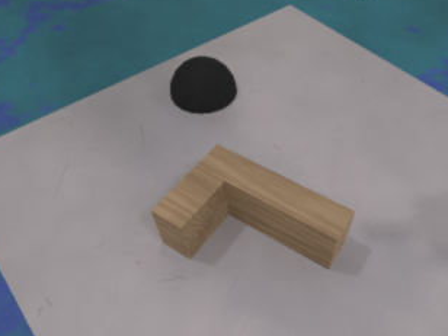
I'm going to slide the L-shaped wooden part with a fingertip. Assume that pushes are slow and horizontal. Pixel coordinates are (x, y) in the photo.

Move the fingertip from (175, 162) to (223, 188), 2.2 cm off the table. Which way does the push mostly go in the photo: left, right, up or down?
right

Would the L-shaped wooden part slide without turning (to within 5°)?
Yes
